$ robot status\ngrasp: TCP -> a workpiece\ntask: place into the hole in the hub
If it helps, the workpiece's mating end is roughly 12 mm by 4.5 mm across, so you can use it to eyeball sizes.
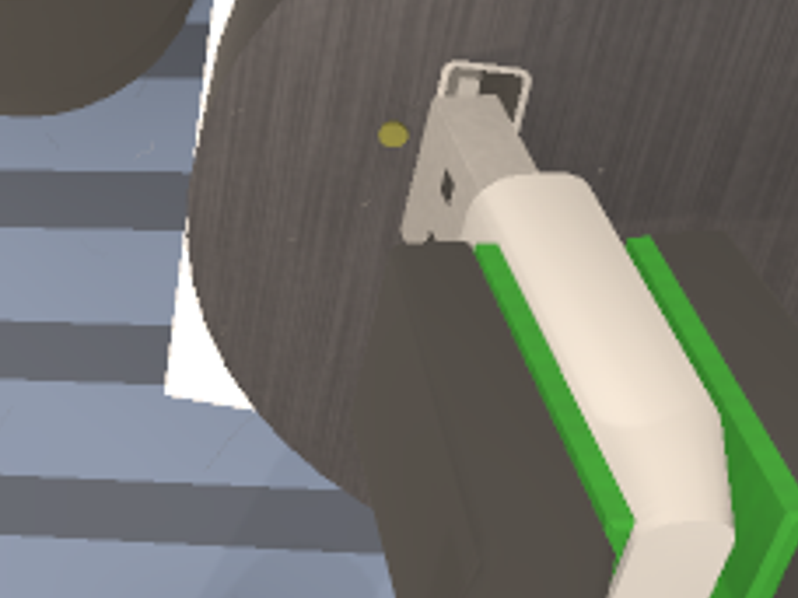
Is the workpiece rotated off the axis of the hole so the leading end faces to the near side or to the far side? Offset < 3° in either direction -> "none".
Near side

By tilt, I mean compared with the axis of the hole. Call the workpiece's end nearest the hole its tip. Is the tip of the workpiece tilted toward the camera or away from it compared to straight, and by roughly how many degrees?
Toward the camera, 4°

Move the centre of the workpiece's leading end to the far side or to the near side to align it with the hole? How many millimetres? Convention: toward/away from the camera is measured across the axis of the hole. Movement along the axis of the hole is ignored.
0 mm

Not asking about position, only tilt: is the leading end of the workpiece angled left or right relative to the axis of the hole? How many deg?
Left, 18°

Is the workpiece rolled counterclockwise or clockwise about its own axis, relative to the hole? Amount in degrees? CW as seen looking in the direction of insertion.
Clockwise, 1°

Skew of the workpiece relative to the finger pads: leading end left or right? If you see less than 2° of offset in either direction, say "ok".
ok
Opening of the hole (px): (470, 143)
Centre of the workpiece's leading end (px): (446, 163)
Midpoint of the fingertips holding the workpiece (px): (532, 329)
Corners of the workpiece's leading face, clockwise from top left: (431, 94), (497, 92), (461, 228), (398, 230)
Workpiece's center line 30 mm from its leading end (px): (607, 492)
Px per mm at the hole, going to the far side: 11.6
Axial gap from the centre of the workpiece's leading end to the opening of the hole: 3 mm
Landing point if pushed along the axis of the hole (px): (447, 139)
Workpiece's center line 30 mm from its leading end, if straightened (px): (436, 475)
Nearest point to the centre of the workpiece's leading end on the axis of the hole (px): (470, 167)
